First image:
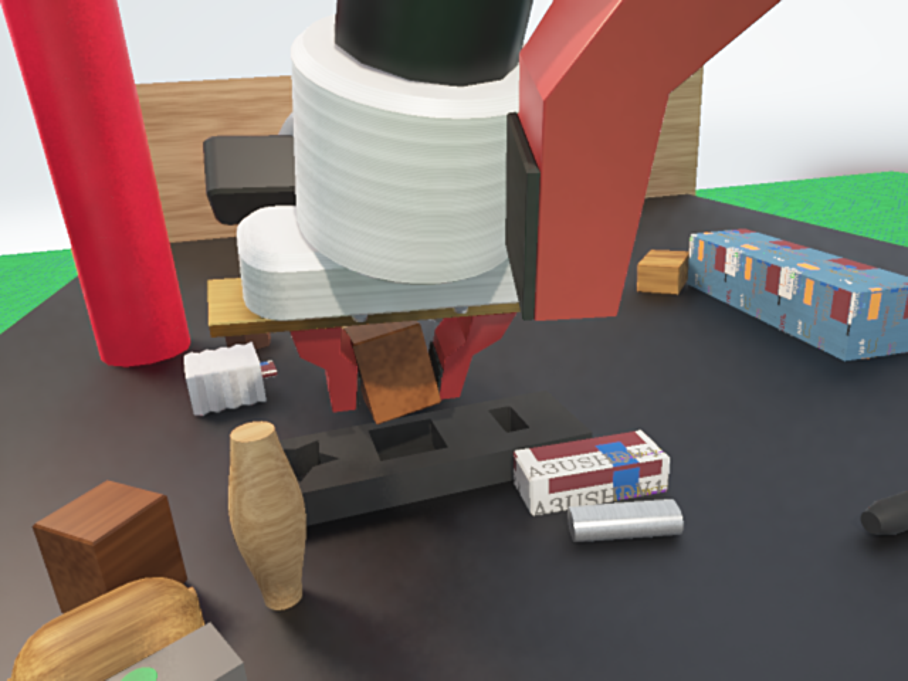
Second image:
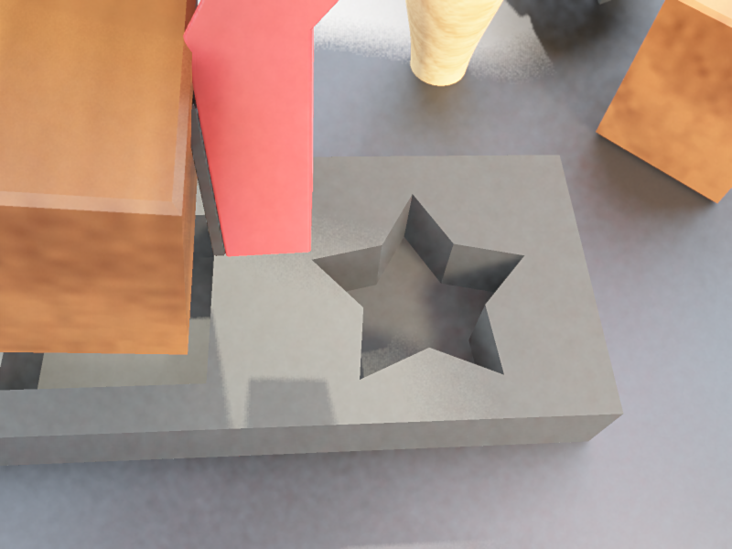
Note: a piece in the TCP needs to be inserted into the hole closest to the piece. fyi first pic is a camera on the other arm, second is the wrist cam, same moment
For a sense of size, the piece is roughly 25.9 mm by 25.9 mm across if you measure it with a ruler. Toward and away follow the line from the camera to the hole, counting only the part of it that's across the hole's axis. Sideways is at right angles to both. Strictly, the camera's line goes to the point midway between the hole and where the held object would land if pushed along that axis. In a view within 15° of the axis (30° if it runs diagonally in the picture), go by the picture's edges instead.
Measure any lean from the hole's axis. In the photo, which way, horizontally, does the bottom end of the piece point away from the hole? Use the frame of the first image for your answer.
Right

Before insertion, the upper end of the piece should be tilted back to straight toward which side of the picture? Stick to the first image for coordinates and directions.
Right

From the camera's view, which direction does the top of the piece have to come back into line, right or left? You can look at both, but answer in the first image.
Right

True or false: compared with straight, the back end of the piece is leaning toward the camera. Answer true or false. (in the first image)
false

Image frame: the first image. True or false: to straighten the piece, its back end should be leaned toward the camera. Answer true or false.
true

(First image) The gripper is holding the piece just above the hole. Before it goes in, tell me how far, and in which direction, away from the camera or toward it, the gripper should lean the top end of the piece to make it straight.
2 degrees, toward the camera

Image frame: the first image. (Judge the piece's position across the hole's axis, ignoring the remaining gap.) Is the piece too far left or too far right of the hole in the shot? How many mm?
Left, 0.6 mm

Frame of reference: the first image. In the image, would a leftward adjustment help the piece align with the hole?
No

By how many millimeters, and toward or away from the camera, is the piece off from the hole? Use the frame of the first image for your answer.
1.8 mm away from the camera.
